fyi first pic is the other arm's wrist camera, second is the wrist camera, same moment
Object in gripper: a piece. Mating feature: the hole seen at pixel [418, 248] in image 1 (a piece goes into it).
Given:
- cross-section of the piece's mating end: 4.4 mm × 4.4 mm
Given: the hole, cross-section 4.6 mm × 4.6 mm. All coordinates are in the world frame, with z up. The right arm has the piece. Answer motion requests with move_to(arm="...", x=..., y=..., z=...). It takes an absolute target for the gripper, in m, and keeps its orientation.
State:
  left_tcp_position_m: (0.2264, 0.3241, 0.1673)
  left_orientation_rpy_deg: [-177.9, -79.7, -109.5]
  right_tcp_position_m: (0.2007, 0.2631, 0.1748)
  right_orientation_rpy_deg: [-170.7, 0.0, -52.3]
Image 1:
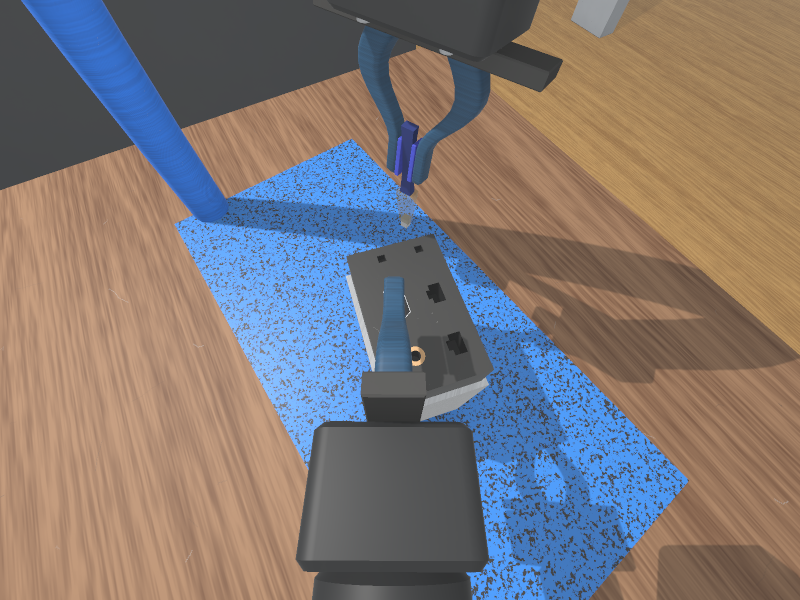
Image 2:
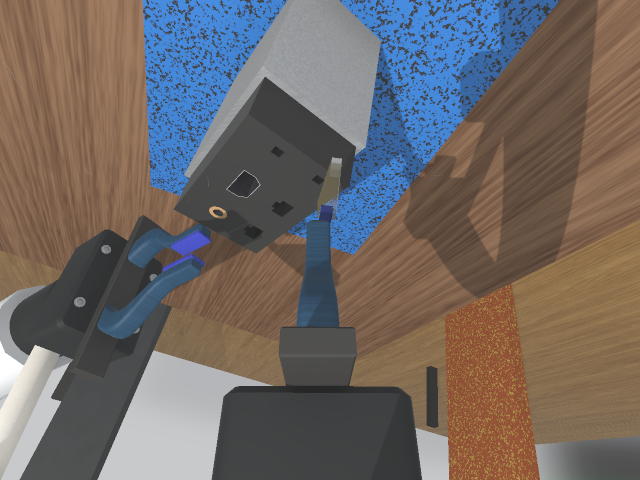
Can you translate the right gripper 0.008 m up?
move_to(arm="right", x=0.2007, y=0.2631, z=0.1828)
